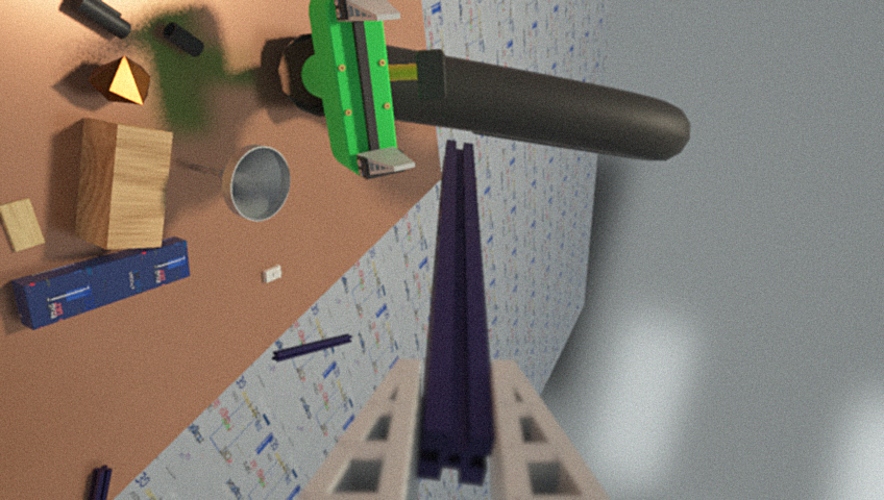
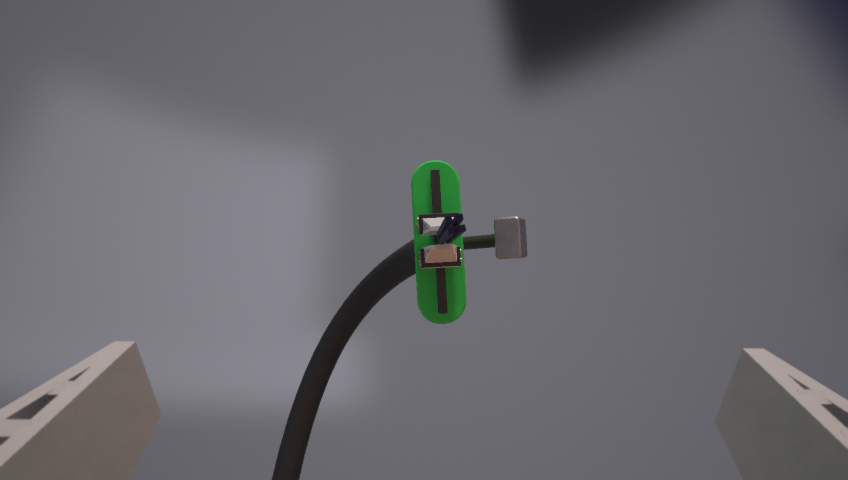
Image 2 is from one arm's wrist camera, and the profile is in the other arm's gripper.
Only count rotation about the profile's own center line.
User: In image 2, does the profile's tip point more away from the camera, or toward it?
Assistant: toward
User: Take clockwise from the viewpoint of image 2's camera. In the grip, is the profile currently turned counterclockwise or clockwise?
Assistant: counterclockwise
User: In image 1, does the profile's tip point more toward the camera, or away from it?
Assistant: away
